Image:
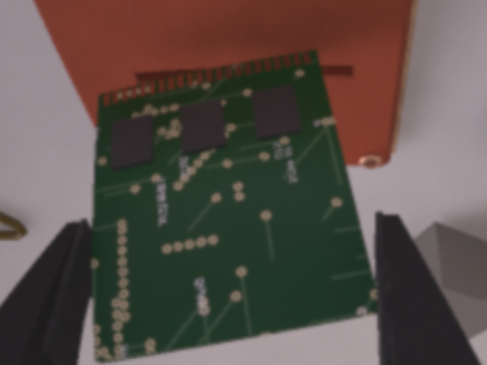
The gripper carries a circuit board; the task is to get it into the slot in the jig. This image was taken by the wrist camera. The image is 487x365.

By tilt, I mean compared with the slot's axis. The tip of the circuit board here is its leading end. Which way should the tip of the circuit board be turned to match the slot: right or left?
Right
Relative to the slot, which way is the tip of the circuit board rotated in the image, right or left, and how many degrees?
Left, 11 degrees
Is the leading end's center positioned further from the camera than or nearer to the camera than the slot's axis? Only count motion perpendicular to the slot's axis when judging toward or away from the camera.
Nearer
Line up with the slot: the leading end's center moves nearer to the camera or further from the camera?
Further
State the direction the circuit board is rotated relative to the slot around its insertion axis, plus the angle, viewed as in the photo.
counterclockwise, 2°
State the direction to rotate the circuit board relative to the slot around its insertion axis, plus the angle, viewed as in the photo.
clockwise, 2°
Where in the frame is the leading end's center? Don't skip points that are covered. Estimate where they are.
(205, 71)
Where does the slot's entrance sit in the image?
(242, 73)
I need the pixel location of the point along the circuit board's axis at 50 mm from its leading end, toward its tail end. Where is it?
(228, 296)
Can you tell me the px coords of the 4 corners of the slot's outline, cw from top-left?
(135, 74), (353, 67), (353, 77), (139, 83)
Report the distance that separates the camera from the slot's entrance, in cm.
12.5 cm
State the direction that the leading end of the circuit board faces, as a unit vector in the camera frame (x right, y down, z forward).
[-0.20, -0.89, 0.42]
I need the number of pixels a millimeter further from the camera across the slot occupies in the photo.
3.2
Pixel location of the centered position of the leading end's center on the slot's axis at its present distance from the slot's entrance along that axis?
(240, 88)
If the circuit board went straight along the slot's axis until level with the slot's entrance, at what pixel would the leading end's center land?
(208, 56)
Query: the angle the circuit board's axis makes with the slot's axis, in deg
11 deg
